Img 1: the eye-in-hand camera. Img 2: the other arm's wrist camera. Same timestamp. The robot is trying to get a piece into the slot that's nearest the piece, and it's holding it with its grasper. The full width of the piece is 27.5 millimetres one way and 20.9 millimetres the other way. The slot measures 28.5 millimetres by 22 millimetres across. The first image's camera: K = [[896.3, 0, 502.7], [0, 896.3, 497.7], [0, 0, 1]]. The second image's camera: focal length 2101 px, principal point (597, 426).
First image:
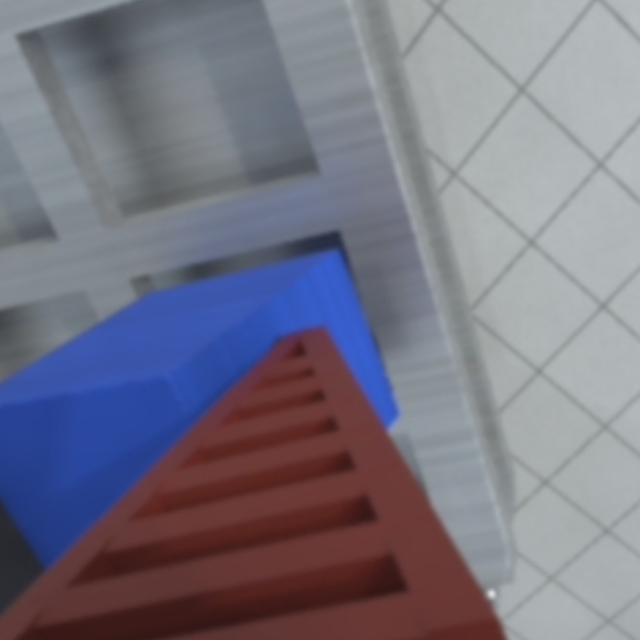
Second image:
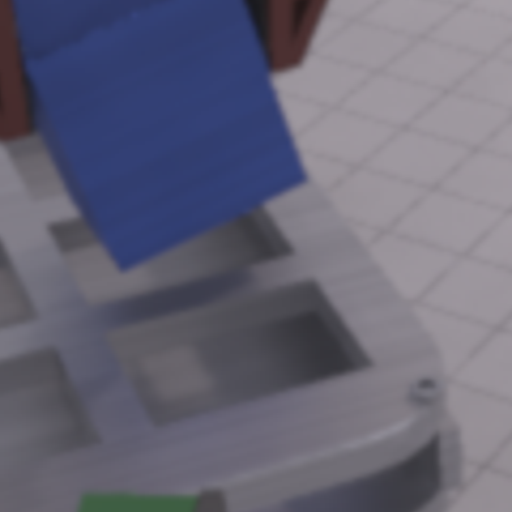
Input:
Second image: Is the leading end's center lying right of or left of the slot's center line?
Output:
right
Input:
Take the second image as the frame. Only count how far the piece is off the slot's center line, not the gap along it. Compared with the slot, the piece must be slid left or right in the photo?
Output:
Left
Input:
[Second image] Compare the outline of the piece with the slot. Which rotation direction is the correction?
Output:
Clockwise
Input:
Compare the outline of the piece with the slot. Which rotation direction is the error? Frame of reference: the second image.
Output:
Counterclockwise
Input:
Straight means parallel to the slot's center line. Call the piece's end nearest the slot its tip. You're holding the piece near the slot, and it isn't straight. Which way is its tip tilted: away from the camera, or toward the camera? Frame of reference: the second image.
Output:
away
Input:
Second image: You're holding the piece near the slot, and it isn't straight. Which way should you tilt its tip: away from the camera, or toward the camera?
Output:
toward
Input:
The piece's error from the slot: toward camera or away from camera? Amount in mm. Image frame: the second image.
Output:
Away from camera, 0.7 mm.
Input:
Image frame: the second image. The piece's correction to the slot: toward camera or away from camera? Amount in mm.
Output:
Toward camera, 0.7 mm.
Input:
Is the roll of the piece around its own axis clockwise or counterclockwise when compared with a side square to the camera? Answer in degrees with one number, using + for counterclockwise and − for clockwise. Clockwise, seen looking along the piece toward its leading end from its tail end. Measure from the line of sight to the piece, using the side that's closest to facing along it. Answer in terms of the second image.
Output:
8.7
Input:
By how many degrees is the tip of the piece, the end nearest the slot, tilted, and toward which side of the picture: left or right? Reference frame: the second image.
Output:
12.7° to the right
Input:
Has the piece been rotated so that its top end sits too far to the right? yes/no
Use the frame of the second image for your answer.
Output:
no
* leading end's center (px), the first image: (274, 352)
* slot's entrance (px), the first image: (264, 336)
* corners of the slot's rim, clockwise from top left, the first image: (128, 278), (339, 229), (393, 391), (199, 429)
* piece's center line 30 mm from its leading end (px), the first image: (123, 480)
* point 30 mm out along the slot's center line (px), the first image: (178, 449)
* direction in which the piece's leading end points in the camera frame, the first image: [0.29, -0.54, 0.79]
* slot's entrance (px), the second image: (170, 239)
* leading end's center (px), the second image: (188, 192)
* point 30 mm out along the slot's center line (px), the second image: (142, 40)
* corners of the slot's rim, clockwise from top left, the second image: (45, 224), (243, 176), (297, 253), (89, 306)
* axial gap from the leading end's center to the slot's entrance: 0.66 cm
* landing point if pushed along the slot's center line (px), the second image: (194, 233)
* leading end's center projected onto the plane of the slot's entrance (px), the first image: (289, 332)
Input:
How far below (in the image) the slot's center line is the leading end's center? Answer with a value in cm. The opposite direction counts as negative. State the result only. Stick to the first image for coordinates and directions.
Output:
-0.07
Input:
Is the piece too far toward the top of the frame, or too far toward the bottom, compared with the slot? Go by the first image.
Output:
Too far toward the top
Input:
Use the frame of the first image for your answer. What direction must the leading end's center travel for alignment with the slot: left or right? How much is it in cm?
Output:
left, 0.33 cm
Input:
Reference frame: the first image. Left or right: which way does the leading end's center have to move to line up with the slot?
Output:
left
